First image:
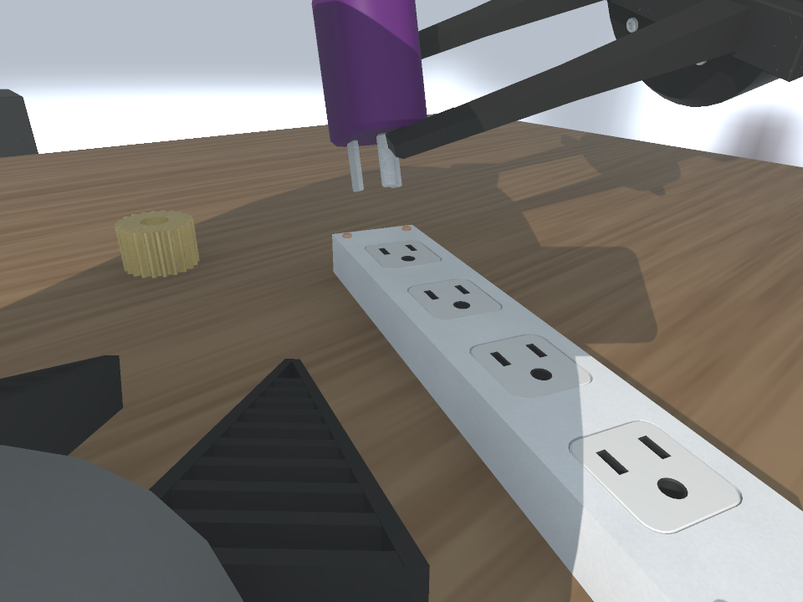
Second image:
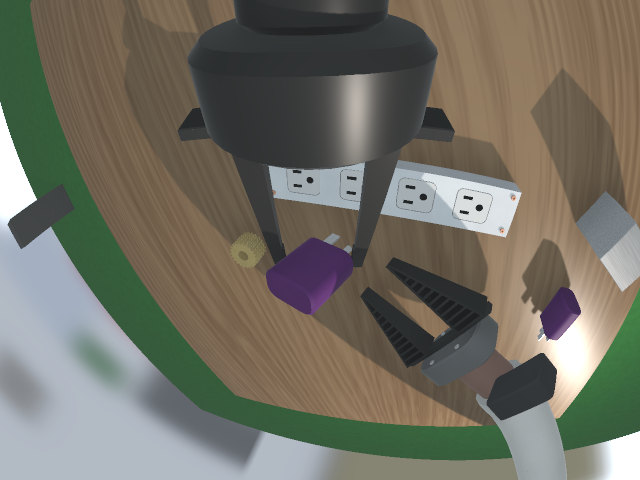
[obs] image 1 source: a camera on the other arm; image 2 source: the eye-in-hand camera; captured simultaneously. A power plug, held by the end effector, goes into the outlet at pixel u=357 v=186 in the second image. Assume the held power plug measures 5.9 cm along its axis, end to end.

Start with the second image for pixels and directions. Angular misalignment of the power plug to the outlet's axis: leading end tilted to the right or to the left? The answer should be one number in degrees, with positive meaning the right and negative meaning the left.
18
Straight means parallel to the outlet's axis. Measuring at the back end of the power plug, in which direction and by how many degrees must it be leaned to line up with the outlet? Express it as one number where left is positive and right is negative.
-18°
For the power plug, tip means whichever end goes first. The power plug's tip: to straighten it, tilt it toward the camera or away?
Away, by 7°.
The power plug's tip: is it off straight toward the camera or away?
Toward, by 7°.
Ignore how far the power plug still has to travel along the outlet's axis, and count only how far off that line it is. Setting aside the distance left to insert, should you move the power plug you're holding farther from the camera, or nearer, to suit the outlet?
Nearer
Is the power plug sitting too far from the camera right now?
Yes
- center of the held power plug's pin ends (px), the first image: [383, 188]
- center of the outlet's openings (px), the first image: [453, 298]
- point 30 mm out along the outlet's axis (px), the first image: [459, 217]
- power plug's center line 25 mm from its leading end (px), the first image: [373, 103]
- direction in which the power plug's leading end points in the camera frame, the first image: [0.12, 0.98, 0.17]
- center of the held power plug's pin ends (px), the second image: [342, 245]
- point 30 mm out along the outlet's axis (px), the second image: [349, 203]
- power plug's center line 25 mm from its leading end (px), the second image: [321, 263]
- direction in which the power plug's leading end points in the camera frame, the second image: [0.59, -0.48, 0.65]
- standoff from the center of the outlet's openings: 42 mm
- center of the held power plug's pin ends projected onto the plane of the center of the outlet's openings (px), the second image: [354, 216]
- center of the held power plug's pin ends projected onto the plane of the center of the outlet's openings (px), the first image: [382, 309]
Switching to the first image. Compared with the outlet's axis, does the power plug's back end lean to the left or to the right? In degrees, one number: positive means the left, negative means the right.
9
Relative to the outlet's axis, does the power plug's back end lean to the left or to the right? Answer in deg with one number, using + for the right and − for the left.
-9
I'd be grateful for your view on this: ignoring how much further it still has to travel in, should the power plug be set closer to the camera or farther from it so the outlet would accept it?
farther
